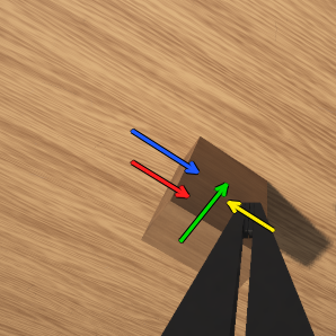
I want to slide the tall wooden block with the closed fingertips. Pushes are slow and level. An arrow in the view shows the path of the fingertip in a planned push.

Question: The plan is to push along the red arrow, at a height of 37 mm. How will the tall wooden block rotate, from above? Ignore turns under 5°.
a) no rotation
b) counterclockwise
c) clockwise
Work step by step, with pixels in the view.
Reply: The push goes from [132, 162] to [187, 195].
In the view, it goes mostly right.
The center of mass is at [215, 204]. Projected to the push's height, it's at [217, 198].
The push's line passes below the center of mass.
Pushing right, below the center of mass, turns it counterclockwise.
Answer: b
